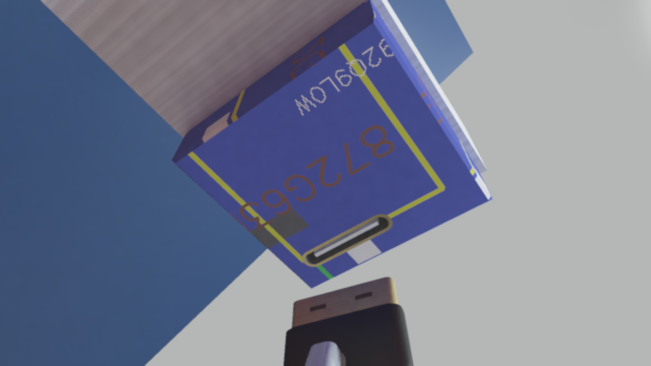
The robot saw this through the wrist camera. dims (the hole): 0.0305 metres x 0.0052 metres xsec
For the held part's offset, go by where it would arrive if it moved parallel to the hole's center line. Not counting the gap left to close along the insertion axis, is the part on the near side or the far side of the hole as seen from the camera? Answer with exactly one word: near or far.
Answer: far

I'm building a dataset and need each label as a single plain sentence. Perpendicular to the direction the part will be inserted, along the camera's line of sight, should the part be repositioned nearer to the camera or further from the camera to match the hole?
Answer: It should be repositioned nearer to the camera.

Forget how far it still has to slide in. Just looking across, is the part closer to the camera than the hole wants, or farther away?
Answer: farther away

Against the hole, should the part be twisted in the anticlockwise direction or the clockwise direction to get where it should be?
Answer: anticlockwise

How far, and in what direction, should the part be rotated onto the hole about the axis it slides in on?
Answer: 14.2 degrees counterclockwise

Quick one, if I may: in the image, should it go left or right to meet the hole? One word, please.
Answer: right
